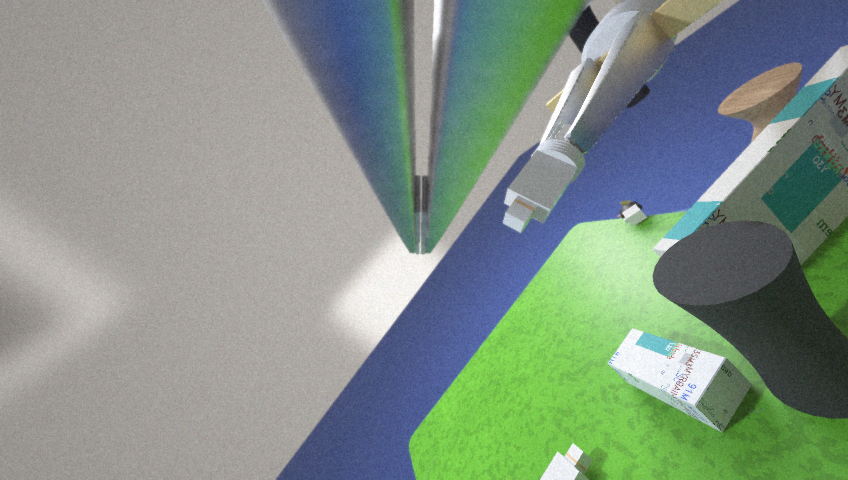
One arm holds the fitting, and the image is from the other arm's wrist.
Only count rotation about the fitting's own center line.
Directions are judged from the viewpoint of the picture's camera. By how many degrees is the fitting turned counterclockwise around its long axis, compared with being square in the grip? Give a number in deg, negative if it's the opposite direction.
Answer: 30
